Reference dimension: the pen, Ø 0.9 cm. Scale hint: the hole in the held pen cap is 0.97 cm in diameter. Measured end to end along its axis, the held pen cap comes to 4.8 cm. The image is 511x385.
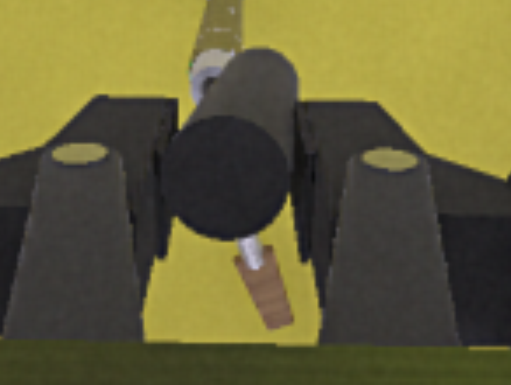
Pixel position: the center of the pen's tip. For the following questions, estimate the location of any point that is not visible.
[211, 101]

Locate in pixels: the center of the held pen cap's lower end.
[259, 86]

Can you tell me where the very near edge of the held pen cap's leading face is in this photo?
[261, 46]

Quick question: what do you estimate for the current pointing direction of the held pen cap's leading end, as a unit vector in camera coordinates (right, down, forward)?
[0.09, -0.19, 0.98]

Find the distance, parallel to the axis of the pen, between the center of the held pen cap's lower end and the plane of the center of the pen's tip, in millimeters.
2.4 mm

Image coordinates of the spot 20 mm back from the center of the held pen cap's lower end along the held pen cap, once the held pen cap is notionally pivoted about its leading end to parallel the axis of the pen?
[263, 124]

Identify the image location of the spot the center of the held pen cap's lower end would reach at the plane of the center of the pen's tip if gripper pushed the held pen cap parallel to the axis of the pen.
[259, 82]

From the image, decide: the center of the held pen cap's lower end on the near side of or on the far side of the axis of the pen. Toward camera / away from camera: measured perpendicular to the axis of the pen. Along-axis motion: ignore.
near side

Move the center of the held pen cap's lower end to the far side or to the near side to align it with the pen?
far side

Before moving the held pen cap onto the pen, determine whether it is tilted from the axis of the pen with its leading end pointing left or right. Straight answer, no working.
right

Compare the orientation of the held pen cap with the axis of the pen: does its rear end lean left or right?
left

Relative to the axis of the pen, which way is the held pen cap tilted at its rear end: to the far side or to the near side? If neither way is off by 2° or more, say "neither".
near side
